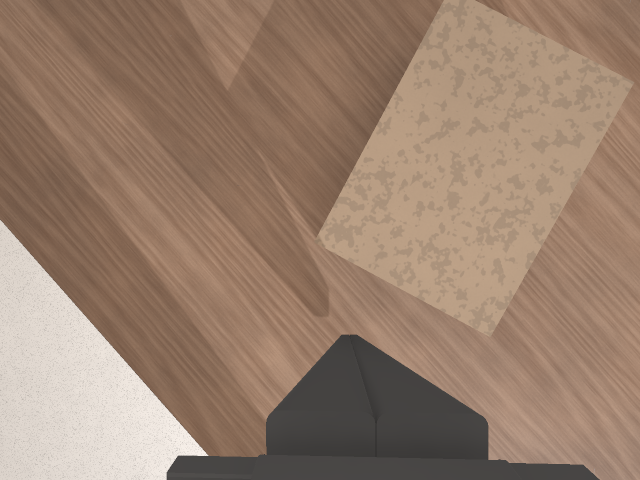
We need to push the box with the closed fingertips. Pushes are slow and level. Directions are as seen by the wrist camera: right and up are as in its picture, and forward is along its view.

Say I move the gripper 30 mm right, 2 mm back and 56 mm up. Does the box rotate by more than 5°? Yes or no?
No

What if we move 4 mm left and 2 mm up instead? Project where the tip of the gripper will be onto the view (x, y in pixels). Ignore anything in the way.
(342, 344)

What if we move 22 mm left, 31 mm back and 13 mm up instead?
(305, 342)
